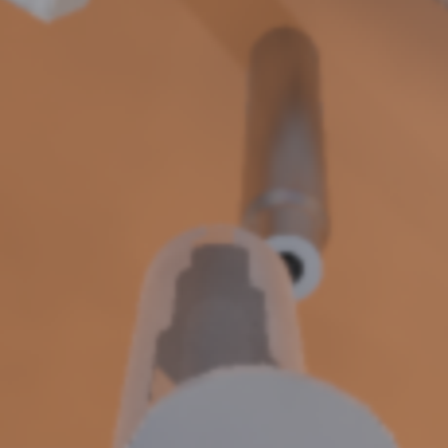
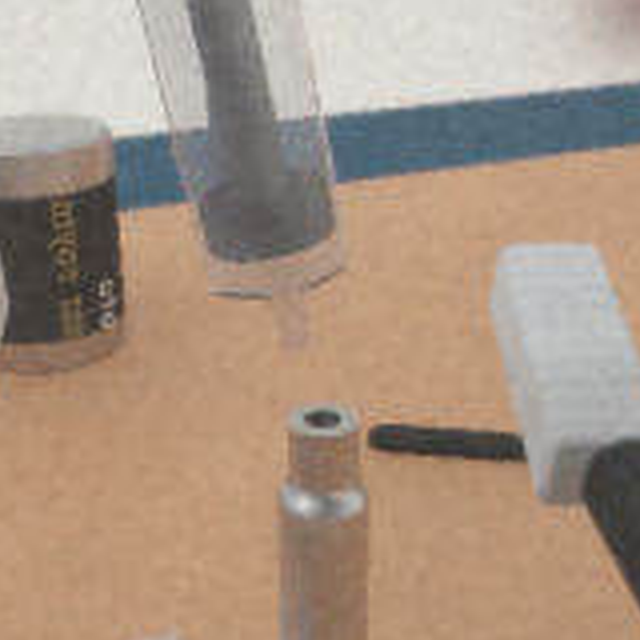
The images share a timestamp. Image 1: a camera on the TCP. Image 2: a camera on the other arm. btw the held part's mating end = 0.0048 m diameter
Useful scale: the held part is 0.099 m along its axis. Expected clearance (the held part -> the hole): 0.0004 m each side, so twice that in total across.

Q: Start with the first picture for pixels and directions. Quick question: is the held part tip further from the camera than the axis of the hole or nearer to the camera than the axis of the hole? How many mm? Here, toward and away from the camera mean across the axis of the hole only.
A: 8 mm nearer

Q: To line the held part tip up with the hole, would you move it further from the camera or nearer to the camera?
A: Further

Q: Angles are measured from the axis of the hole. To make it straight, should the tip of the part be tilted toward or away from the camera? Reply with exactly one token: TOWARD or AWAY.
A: TOWARD

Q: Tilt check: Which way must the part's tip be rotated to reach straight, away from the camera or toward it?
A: The tip must be rotated 11° toward the camera.

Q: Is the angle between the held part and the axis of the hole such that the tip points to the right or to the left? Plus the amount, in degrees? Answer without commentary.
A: 2 degrees left

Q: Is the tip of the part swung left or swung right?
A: It's swung left.
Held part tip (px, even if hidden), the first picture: [217, 273]
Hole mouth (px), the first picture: [284, 269]
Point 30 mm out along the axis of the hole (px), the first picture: [285, 380]
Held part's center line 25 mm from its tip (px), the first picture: [216, 337]
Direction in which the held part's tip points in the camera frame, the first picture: [0.01, -0.44, 0.90]
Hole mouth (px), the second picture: [323, 419]
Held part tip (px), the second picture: [296, 345]
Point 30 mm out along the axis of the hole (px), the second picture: [322, 225]
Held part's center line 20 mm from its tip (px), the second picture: [264, 205]
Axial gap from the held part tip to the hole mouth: 17 mm
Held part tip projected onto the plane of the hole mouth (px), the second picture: [298, 458]
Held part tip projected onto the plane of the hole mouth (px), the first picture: [222, 216]
